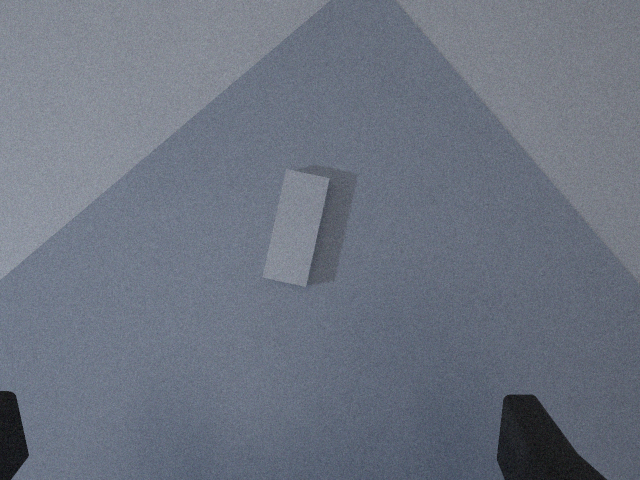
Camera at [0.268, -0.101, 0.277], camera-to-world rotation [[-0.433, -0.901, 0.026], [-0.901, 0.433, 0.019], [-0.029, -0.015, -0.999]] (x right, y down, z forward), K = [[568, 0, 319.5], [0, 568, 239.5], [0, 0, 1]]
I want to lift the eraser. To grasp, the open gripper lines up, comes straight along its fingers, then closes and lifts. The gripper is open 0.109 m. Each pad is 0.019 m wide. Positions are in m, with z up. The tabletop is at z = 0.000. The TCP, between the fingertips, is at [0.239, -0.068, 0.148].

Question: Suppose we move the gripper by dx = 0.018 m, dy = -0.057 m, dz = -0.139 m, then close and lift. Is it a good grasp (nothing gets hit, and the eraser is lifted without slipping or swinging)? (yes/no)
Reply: no

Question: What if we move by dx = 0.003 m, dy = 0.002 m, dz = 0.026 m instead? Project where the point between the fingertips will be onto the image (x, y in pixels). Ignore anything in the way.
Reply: [220, 462]

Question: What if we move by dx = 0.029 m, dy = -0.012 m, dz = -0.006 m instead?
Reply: [252, 287]

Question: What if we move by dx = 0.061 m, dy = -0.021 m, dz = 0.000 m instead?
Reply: [228, 148]

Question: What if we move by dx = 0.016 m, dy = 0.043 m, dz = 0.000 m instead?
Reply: [61, 442]

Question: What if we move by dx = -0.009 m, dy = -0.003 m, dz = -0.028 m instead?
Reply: [296, 419]

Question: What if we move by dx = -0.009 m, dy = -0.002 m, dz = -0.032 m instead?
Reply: [294, 418]

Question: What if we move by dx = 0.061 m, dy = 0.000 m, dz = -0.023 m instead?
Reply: [172, 195]
